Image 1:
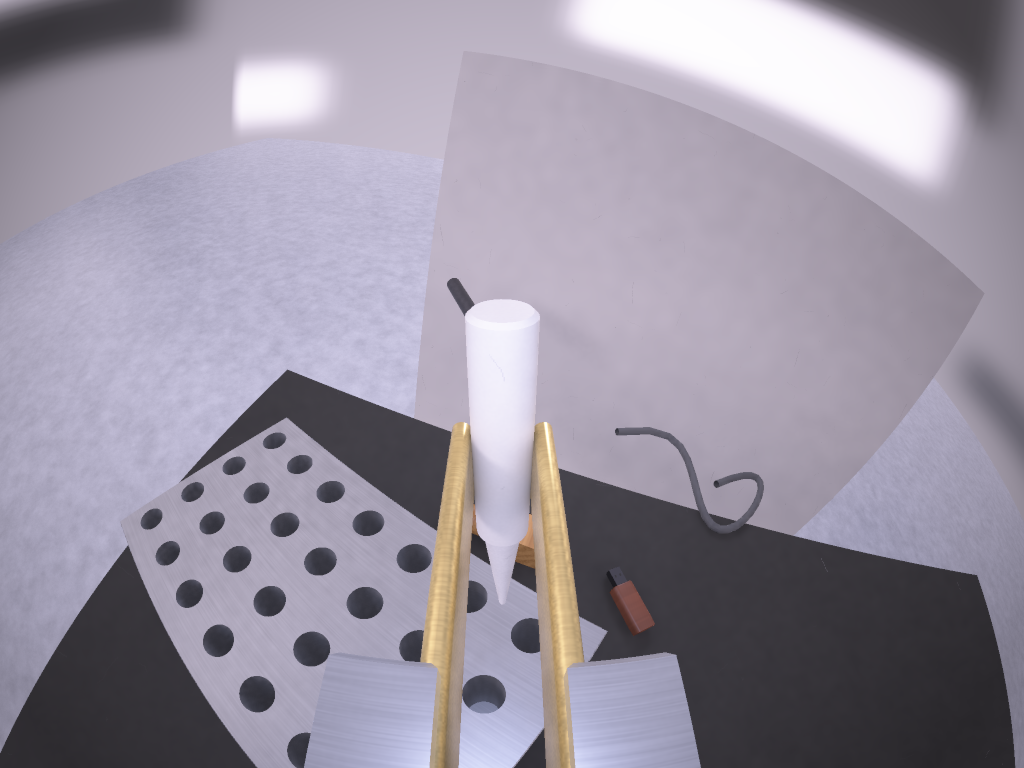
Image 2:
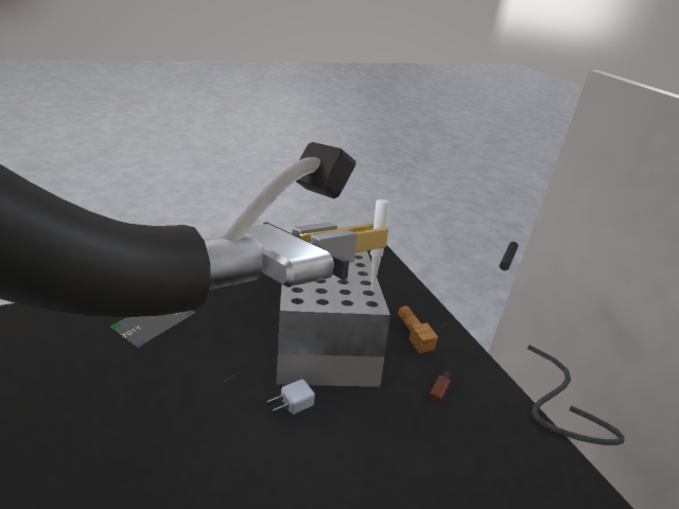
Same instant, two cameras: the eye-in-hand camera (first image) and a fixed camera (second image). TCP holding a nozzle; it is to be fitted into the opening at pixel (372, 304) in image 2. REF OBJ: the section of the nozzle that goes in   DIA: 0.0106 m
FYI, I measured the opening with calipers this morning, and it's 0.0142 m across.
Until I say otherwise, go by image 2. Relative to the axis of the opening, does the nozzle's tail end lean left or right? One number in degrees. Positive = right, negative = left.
0
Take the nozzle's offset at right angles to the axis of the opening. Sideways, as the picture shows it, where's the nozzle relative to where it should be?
Too far left
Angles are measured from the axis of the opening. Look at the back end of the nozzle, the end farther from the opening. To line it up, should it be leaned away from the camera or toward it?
Toward it
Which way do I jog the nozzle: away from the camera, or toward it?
toward
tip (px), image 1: (502, 601)
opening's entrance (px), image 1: (530, 635)
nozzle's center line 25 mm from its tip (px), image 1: (502, 562)
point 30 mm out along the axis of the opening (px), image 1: (540, 598)
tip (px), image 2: (372, 290)
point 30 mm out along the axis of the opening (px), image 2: (375, 279)
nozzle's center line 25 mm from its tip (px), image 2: (374, 269)
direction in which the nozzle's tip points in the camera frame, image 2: [-0.09, 0.94, 0.32]
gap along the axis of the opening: 10 mm
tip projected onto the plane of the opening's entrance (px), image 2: (371, 298)
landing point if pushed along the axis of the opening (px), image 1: (501, 614)
